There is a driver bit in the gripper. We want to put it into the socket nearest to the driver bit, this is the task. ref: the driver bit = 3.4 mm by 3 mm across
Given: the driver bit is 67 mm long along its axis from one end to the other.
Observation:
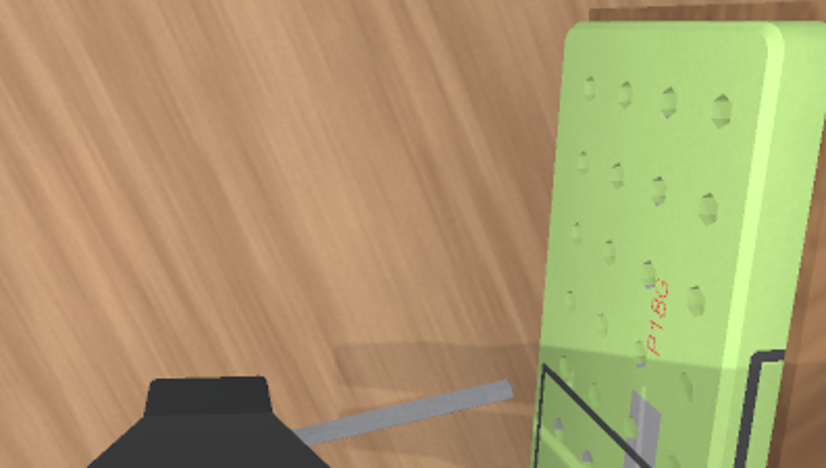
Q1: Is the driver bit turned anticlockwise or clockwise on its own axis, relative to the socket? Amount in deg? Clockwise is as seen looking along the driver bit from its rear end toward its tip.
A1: Unclear from this view: probably between 15° clockwise and 30° anticlockwise. A closer look or another angle would help.

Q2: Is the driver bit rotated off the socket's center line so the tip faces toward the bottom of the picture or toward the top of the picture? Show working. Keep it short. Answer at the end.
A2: Tip at (509, 388)
30 mm back along its center line: (328, 431)
If it were straight, that would be at (322, 395)
The difference has a component of 36.6 px toward the bottom of the picture
At about 6.43 px/mm, that's 36.6 / 6.43 = 5.7 mm
Its rear end leans asin(5.7 / 30) = 11° that way, so its tip points toward the top of the picture
Answer: Up

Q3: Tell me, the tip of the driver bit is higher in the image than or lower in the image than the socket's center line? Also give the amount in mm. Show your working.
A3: Tip at (509, 388), socket at (594, 395)
Gap along the axis ≈ 14.4 mm
Pushed straight in, it lands at (598, 385)
Its miss has a component of 10.0 px toward the top of the picture
Scale that way ≈ 6.34 px/mm
Offset = 10.0 / 6.34 = 1.6 mm
Answer: 1.6 mm higher

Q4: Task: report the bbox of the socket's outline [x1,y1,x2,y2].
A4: [588, 383, 600, 407]

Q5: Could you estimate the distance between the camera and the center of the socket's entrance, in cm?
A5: 14.9 cm

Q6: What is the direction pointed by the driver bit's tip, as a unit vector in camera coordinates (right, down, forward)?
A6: [0.97, -0.21, 0.07]

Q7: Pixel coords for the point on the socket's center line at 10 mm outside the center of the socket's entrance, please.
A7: (533, 397)
